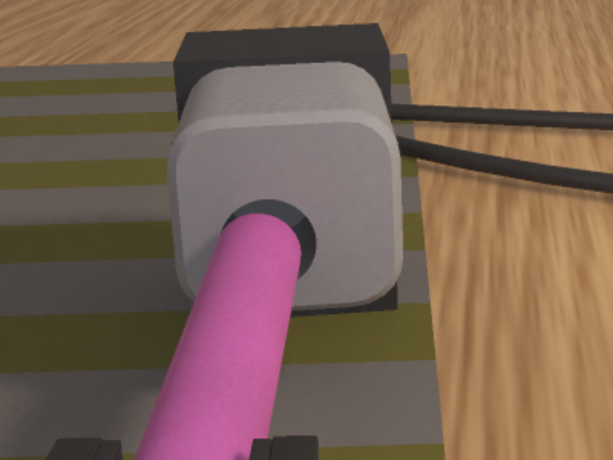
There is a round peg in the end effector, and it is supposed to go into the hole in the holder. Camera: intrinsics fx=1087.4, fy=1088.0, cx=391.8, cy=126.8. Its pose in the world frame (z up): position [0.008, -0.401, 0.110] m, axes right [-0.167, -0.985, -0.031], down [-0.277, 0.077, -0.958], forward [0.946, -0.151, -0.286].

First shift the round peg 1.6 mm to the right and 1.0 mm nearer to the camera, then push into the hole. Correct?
Not yet. Tilt the round peg's back end 4.8 degrees to the right, pivoting on its tip. Then make that move, and slide it straight in.

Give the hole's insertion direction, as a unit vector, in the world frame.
[1.00, -0.08, 0.00]

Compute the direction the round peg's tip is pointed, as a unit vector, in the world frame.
[0.99, -0.16, 0.00]

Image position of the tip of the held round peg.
(258, 253)

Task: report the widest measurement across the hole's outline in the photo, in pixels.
98 px

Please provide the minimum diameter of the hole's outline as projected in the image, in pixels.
90 px

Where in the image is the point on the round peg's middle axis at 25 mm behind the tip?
(240, 316)

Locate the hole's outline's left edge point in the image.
(219, 242)

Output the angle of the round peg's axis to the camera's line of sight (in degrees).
24.1 degrees

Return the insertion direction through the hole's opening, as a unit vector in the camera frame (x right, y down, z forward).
[-0.09, -0.28, 0.96]

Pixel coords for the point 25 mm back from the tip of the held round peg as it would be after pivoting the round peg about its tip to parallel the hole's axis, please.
(254, 315)

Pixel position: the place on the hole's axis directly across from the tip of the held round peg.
(267, 248)

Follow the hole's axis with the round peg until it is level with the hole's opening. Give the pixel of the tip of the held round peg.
(258, 249)
